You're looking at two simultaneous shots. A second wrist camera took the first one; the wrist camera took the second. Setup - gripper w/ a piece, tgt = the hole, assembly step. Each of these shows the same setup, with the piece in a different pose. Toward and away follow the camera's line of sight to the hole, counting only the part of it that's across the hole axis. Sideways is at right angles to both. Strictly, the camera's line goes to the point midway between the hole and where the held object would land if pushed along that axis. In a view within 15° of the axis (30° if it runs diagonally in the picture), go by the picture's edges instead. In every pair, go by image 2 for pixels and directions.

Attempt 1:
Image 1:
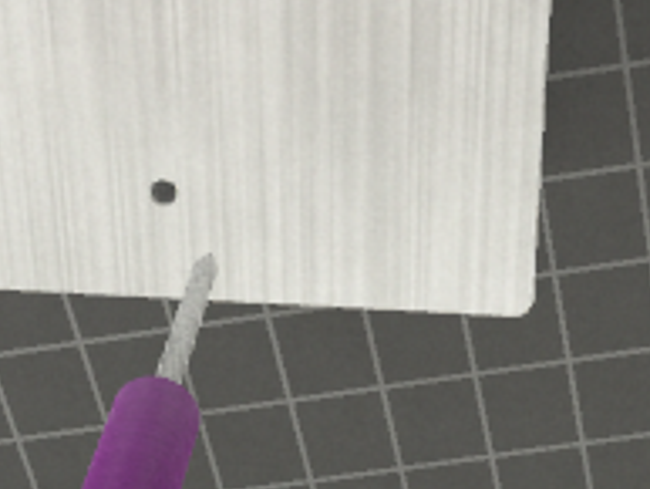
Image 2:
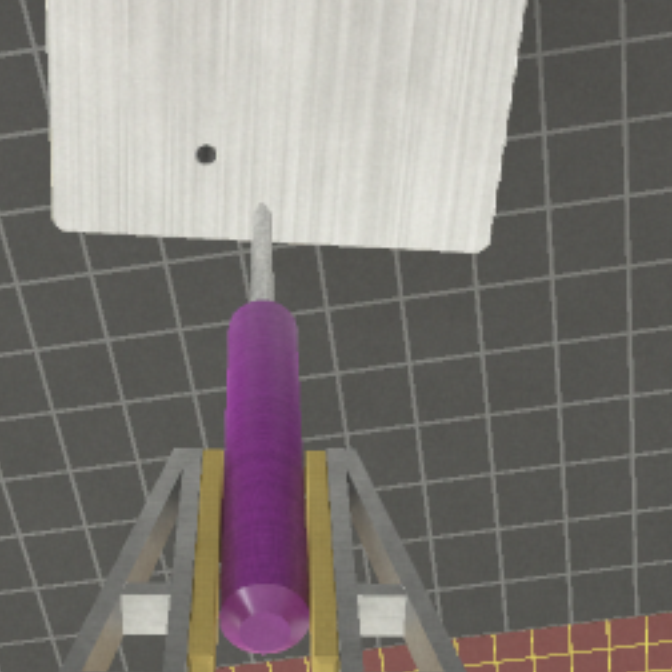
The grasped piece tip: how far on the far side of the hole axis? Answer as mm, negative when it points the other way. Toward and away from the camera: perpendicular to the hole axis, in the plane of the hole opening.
-2
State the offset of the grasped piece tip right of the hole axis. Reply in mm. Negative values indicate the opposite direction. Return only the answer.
9
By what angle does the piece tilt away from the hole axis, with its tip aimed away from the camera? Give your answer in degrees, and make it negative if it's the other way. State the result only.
0

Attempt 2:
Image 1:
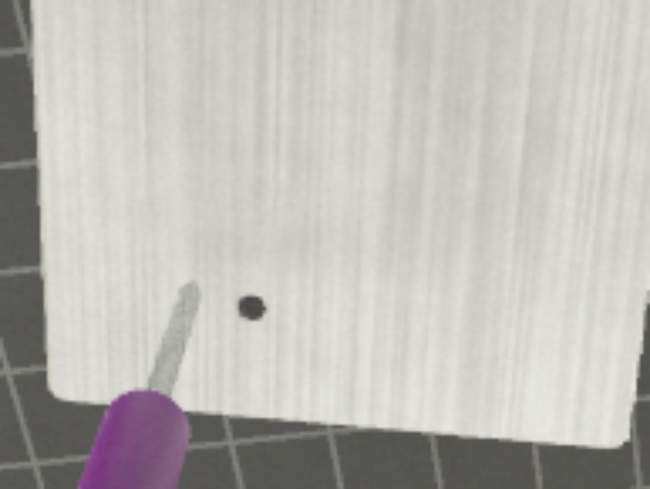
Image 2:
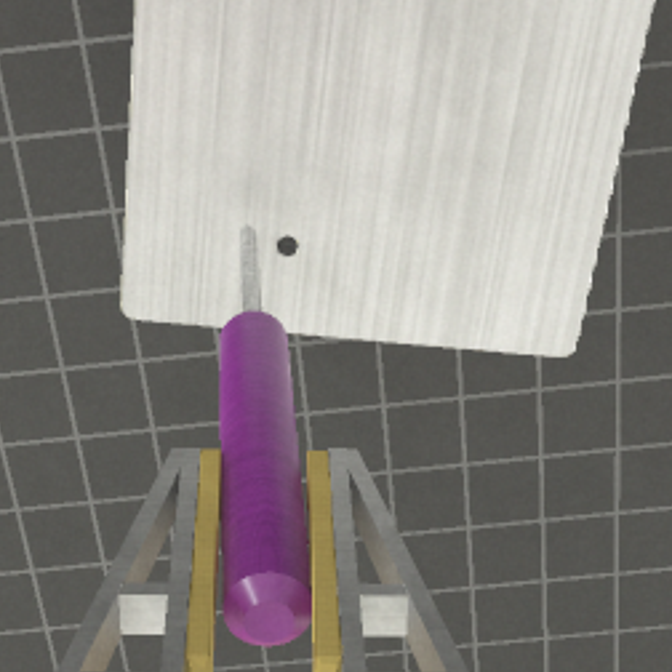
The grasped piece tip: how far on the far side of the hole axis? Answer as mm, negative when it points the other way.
-5
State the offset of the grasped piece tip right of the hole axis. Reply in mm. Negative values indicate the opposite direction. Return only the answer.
-6
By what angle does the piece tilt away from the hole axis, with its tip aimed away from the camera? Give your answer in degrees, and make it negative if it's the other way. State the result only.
0

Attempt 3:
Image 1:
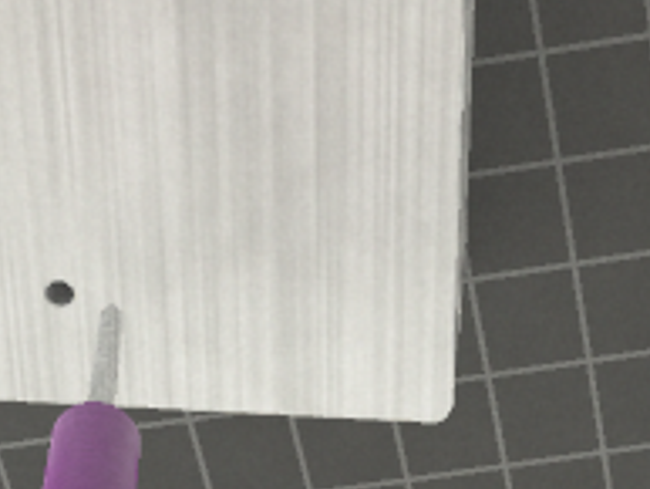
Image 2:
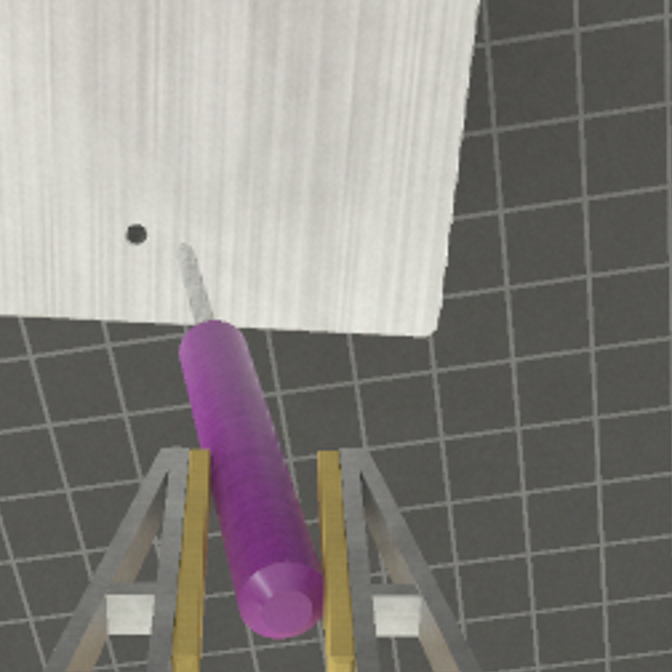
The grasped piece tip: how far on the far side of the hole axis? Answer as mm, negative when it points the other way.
-2
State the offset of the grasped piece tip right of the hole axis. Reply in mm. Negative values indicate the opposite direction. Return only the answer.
7
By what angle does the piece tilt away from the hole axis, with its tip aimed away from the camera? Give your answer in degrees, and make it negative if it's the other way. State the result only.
4

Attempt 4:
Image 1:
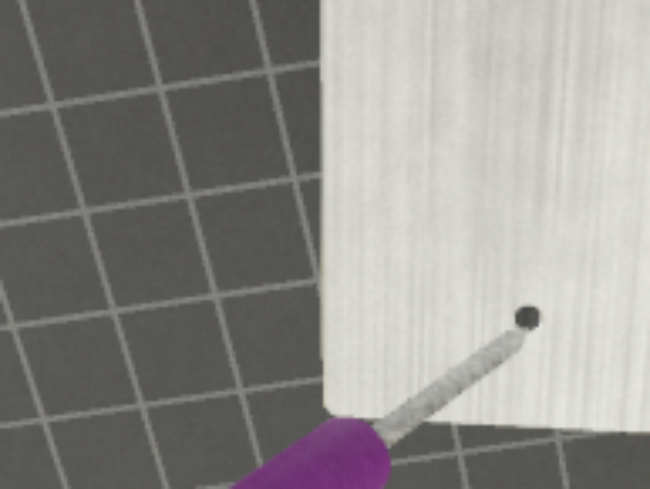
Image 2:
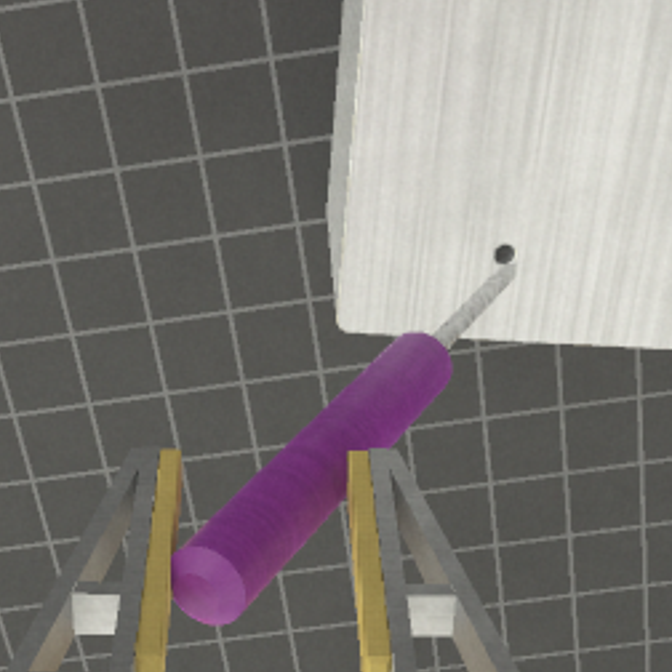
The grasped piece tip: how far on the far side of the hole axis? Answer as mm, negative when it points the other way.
-3
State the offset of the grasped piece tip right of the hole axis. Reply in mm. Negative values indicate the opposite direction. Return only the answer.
1
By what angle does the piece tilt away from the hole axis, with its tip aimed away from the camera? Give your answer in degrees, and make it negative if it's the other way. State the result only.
13

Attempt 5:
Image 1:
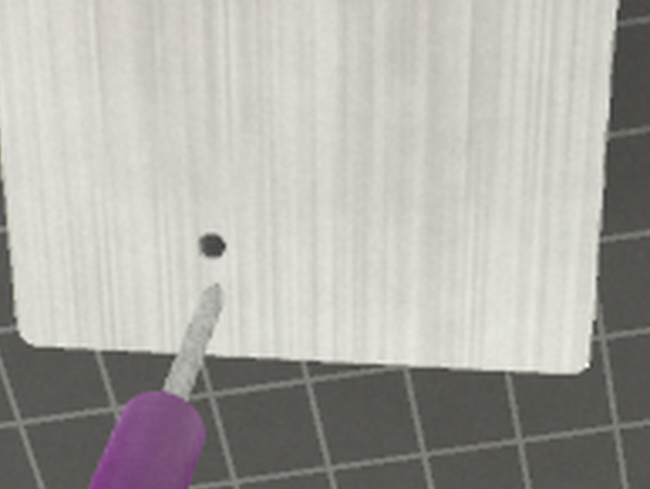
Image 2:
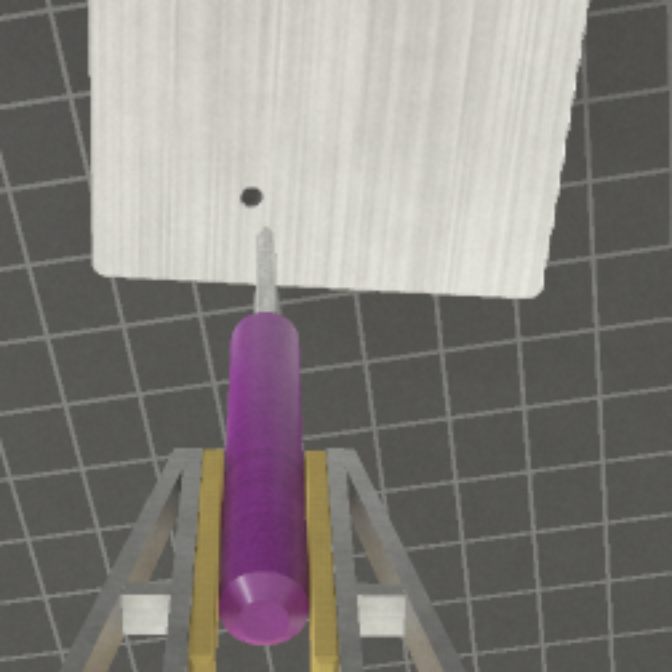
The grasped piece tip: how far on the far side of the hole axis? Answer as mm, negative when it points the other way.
1
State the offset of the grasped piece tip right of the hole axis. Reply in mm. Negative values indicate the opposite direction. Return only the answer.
2
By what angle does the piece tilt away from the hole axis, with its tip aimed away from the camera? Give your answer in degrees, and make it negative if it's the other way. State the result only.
0

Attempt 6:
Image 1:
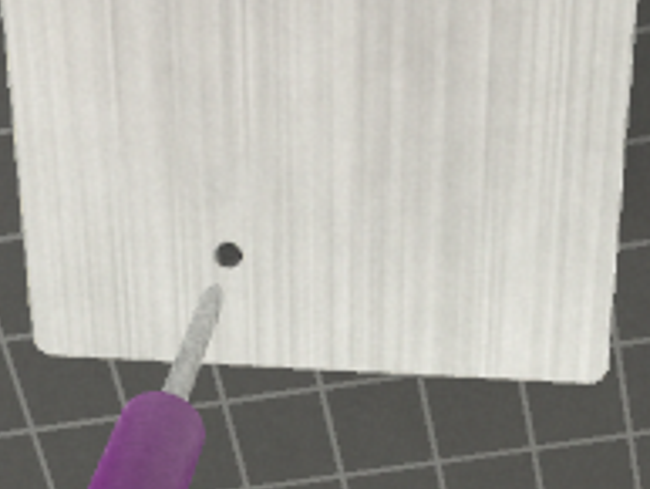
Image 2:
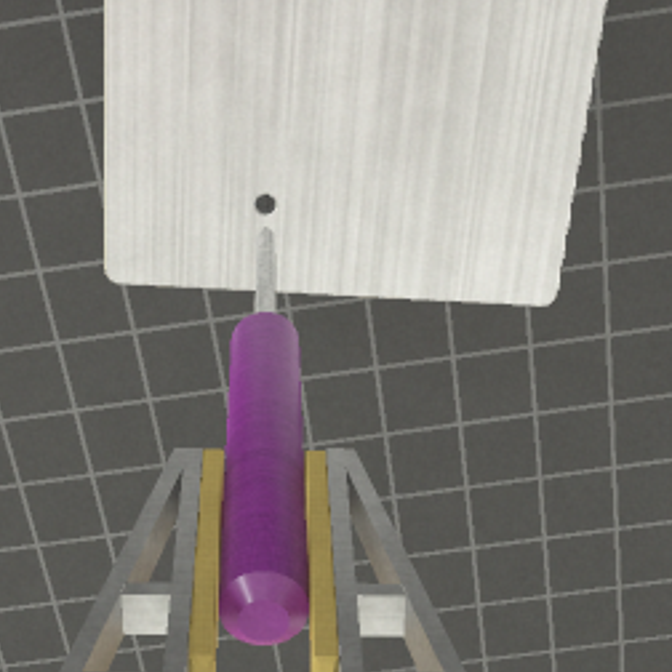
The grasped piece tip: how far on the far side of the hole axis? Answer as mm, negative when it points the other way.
0
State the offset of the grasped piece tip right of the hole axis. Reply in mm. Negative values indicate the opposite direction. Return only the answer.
0
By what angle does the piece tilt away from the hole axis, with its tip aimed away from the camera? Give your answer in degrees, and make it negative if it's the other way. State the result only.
0
